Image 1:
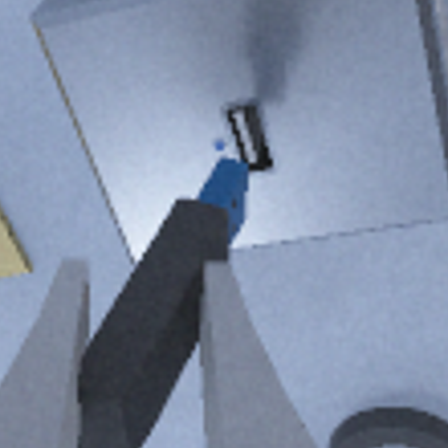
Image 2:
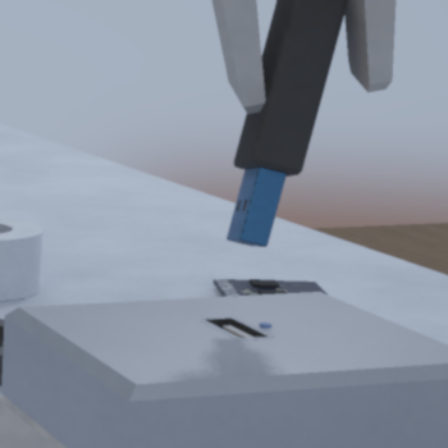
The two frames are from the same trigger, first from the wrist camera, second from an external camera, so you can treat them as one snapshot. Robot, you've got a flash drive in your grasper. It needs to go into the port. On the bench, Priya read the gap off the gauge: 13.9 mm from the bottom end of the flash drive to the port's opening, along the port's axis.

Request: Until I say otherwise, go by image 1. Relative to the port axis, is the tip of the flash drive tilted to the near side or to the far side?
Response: near side
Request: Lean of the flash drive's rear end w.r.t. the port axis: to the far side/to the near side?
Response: far side
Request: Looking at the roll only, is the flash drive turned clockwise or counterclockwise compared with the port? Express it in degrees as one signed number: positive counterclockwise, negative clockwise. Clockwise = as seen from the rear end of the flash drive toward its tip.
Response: -19
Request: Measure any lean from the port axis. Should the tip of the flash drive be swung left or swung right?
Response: It should be swung left.
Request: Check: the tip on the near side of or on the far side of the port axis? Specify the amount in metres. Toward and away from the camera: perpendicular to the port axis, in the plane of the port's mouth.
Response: 0.0006 m to the far side
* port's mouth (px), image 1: (250,139)
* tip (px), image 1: (234,186)
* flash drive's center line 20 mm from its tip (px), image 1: (183,277)
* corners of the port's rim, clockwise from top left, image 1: (225,109), (255,103), (274,168), (245,173)
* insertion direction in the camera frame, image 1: [0.21, -0.59, 0.78]
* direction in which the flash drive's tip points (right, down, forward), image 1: [0.41, -0.68, 0.60]
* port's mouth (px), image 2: (236,328)
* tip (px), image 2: (246,243)
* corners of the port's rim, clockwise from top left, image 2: (203,319), (231,318), (269,336), (240,338)
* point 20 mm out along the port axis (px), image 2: (246,206)
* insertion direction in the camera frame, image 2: [-0.02, 0.96, 0.28]
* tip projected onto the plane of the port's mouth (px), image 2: (239,327)
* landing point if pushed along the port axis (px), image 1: (246,141)
